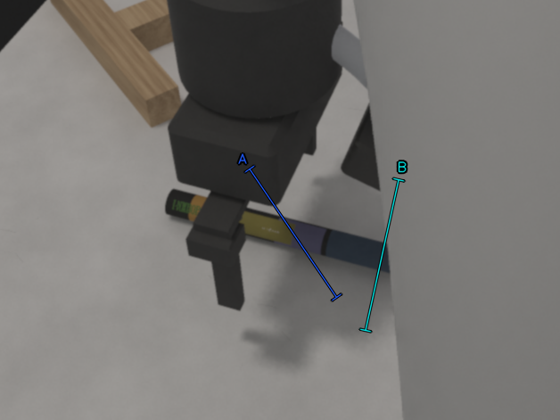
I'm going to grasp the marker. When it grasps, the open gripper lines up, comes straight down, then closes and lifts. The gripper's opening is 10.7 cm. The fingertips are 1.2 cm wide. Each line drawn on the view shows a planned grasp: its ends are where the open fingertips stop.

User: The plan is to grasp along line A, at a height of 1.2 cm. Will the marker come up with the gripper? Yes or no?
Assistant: No
